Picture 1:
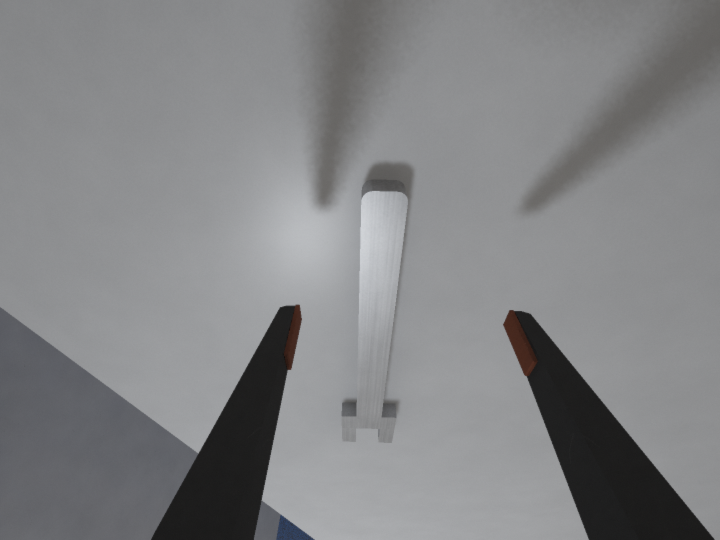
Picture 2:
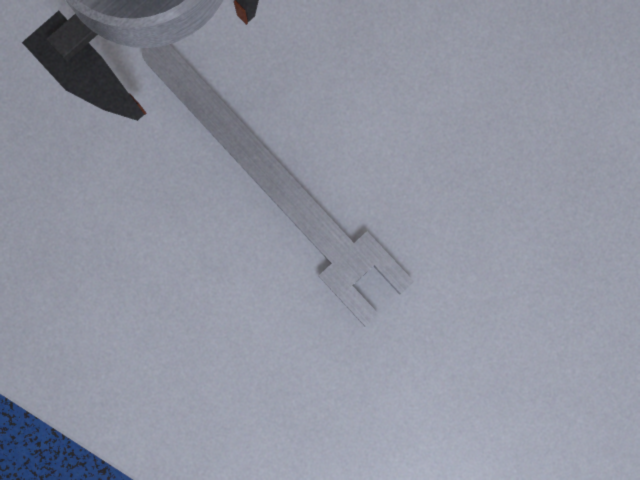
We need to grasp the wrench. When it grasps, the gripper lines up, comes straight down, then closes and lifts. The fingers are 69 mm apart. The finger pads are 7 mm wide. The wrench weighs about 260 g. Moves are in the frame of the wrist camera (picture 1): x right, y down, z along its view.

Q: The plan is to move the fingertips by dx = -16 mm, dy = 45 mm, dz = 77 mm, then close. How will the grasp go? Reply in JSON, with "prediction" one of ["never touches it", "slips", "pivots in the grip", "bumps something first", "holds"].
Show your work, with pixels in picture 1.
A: Open fingertips: (298, 372) and (418, 375)
Their height above the table: 4 mm
Way in: clear.
The fingers overlap it by 5 mm from their tips.
Width at the pads: 15 mm
Once gripped, the pads press on it head-on.
Weight: about 260 g
Center of mass: (372, 364), 11 mm horizontally from the middle of where it's gripped
The pads can hold that.
Answer: {"prediction": "holds"}

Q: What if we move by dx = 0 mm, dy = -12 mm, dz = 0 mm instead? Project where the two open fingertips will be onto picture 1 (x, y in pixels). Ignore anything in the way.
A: (301, 275) and (505, 280)

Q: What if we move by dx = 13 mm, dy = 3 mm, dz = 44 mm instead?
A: (344, 305) and (490, 309)

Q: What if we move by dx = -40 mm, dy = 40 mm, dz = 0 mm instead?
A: (183, 430) and (388, 436)

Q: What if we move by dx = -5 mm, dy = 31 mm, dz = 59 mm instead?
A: (311, 356) and (444, 359)

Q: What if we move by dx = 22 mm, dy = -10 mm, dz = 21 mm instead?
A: (365, 280) and (537, 284)

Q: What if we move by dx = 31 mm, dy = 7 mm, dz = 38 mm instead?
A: (384, 315) and (536, 319)
